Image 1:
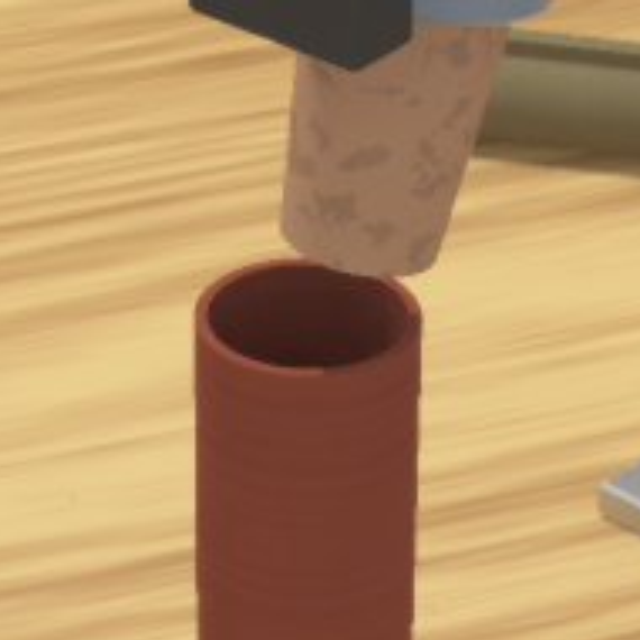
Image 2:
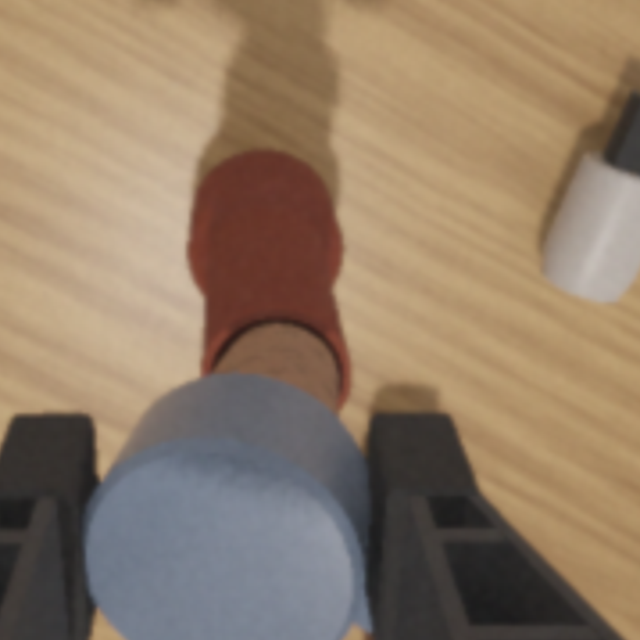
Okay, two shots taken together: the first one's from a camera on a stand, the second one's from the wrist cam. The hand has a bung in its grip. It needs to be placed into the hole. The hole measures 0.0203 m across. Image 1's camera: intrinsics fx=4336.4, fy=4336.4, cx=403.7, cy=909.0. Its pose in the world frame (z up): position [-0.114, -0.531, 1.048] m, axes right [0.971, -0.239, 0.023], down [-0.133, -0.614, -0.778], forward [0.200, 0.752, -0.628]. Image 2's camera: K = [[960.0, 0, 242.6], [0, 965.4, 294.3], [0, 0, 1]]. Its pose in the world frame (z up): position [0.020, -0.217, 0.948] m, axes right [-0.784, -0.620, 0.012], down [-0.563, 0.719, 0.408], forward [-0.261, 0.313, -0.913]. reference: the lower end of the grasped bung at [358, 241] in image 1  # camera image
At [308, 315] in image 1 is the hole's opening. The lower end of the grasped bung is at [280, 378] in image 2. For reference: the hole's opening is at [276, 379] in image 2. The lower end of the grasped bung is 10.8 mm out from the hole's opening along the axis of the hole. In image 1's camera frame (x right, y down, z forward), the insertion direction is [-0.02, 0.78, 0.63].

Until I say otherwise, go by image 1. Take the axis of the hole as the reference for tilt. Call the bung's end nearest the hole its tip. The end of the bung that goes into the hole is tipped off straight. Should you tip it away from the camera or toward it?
away
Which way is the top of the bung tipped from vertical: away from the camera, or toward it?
away
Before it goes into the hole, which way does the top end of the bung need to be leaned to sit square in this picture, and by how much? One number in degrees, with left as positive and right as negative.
9.9°
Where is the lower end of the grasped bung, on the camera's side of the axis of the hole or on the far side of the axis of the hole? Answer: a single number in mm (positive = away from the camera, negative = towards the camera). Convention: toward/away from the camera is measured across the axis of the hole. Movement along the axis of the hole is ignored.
-4
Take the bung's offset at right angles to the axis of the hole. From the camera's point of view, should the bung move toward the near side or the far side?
Toward the far side.
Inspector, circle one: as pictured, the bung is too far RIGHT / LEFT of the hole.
Right
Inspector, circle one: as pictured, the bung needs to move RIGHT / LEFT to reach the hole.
Left
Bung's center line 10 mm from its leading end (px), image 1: [378, 147]
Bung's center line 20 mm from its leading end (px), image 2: [257, 448]
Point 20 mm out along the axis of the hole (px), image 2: [283, 454]
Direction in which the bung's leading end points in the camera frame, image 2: [0.17, -0.33, 0.93]
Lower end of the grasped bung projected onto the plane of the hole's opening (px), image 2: [276, 342]
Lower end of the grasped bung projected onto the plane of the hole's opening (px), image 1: [356, 336]
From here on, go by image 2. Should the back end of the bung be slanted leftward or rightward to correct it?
It should be slanted rightward.
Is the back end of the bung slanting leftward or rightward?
It slants leftward.
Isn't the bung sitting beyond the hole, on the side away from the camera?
No
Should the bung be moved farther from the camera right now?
Yes
